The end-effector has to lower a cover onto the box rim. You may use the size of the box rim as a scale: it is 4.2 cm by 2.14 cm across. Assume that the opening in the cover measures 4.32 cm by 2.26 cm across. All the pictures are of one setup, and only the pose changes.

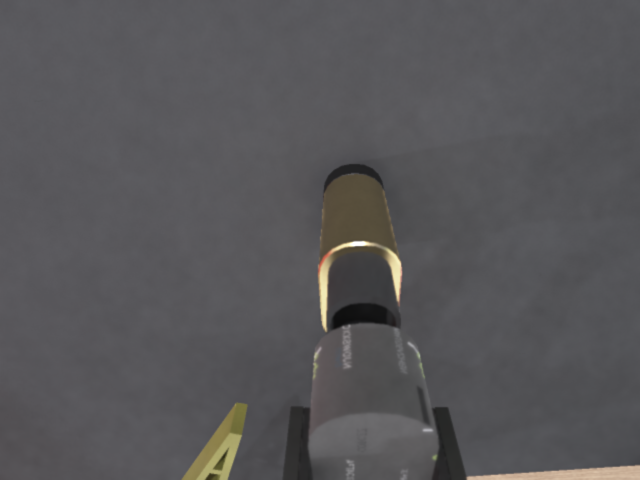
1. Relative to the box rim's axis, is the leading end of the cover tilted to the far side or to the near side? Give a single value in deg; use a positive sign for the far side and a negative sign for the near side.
0
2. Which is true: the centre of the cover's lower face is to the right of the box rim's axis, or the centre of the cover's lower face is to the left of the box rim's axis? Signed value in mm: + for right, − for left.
0.0
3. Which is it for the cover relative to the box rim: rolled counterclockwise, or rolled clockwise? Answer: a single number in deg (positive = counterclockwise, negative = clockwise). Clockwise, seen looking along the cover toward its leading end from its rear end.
0
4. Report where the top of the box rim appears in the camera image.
(363, 347)
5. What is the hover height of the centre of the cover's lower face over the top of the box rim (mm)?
12.3 mm

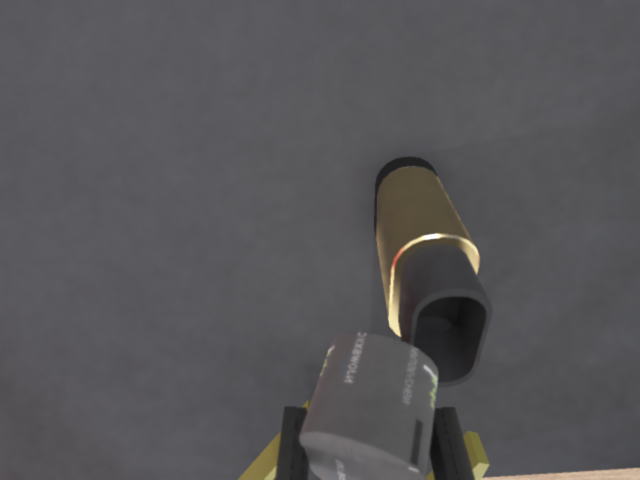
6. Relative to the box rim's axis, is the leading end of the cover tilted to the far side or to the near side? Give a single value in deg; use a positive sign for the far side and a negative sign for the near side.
-8
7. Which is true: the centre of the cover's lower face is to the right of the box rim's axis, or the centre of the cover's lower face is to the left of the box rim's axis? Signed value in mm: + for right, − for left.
-19.8
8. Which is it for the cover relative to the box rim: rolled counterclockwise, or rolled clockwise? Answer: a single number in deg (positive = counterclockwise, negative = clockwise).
0
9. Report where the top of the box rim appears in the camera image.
(446, 343)
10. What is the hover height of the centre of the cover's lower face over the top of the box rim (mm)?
12.1 mm

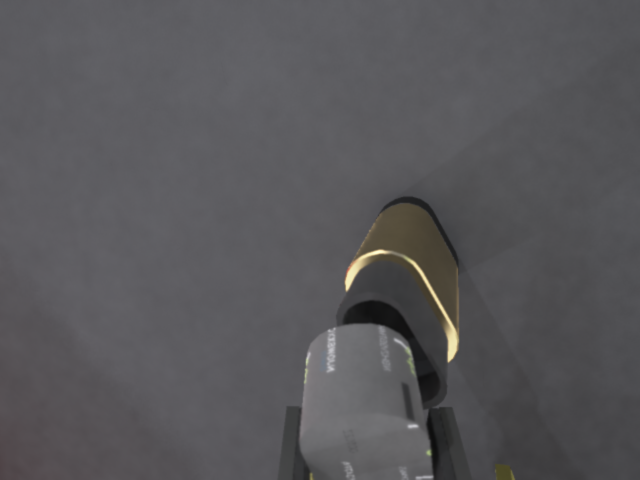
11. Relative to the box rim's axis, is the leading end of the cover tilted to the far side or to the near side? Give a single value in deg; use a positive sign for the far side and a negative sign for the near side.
-9
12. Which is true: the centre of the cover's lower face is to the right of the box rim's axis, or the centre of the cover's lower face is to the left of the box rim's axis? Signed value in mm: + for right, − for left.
-4.8
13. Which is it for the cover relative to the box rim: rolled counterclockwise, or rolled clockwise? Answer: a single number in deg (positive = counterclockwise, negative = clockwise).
-23
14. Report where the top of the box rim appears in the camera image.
(390, 354)
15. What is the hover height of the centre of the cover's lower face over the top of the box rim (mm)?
9.6 mm

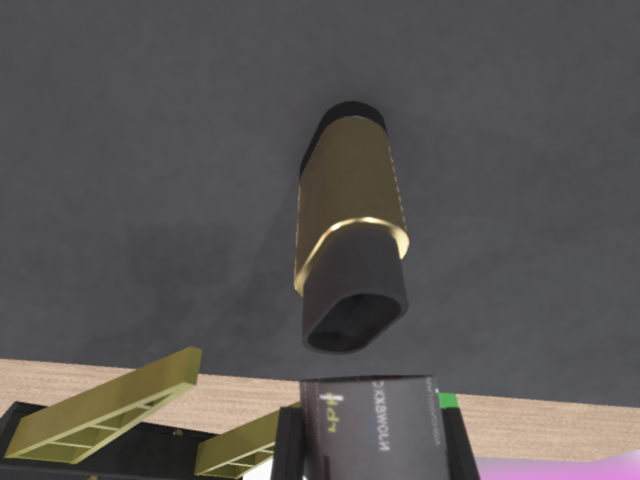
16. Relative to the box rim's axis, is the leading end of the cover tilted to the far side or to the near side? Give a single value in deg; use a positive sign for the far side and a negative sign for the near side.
-21
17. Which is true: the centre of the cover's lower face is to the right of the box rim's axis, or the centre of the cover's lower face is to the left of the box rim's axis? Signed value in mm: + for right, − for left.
1.4
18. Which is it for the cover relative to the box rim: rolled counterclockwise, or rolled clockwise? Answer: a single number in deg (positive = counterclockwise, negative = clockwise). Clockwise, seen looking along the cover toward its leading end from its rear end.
8
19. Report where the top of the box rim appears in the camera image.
(351, 326)
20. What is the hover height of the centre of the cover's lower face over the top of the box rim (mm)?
15.8 mm
